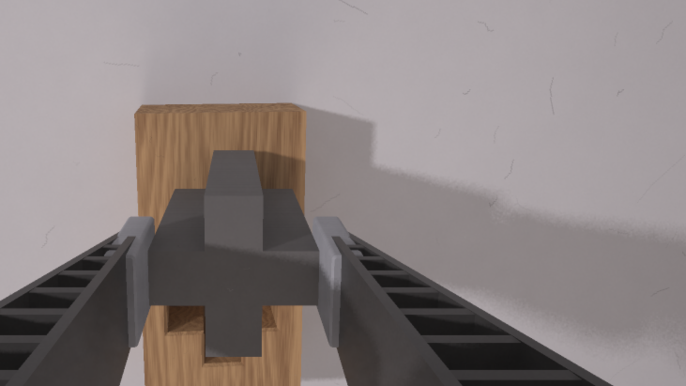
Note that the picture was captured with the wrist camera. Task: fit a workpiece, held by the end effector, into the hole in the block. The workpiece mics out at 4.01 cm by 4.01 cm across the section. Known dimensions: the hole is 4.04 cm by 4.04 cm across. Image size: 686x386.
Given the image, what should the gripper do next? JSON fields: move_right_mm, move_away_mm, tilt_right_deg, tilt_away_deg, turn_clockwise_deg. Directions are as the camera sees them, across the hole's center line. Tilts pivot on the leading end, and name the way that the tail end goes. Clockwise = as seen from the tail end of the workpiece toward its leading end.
{"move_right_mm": -10.2, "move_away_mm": 39.9, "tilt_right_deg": 4, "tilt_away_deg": 2, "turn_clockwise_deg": 0}
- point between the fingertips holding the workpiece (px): (233, 254)
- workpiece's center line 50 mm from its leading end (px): (233, 263)
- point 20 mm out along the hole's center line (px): (226, 343)
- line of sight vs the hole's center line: 28 degrees
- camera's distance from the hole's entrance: 20.5 cm
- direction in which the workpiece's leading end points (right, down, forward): [0.00, -0.17, 0.99]
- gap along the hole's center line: 3.8 mm
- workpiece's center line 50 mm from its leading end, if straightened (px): (249, 266)
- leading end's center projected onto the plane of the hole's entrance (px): (232, 204)
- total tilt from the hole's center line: 5 degrees
